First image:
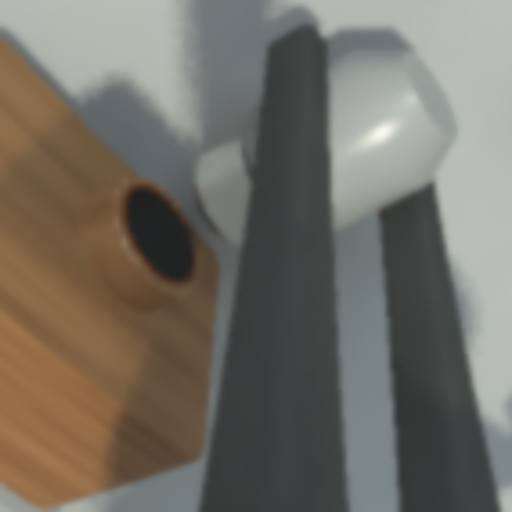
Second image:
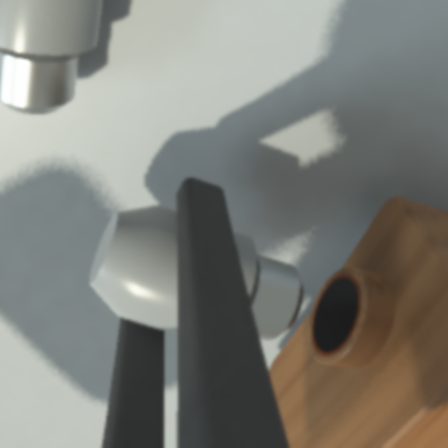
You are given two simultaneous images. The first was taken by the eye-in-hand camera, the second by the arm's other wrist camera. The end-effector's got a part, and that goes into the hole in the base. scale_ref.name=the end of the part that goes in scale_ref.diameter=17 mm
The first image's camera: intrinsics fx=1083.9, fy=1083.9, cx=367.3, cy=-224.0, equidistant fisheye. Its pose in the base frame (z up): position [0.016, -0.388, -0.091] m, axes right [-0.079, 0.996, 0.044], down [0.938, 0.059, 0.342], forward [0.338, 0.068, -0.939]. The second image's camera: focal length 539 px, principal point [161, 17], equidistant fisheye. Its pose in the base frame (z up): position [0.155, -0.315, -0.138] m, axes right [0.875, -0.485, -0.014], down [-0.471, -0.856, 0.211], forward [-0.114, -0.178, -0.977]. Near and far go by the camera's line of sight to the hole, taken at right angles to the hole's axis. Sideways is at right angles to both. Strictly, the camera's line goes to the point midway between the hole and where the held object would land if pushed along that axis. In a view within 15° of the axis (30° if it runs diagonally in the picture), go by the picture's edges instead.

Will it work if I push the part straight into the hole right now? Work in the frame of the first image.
Yes. It's lined up and straight, so push it straight in.
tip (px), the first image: [216, 207]
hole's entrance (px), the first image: [160, 234]
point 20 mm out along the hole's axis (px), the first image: [256, 186]
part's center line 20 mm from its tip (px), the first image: [318, 155]
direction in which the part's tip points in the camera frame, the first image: [-0.83, 0.53, 0.16]
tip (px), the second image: [288, 304]
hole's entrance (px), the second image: [334, 314]
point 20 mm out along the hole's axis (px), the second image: [254, 295]
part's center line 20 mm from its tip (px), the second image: [201, 280]
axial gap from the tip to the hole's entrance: 11.9 mm
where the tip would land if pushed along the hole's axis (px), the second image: [334, 315]
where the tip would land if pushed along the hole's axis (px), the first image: [160, 235]
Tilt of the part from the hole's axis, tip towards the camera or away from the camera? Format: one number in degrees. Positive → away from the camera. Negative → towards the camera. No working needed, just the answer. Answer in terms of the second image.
0
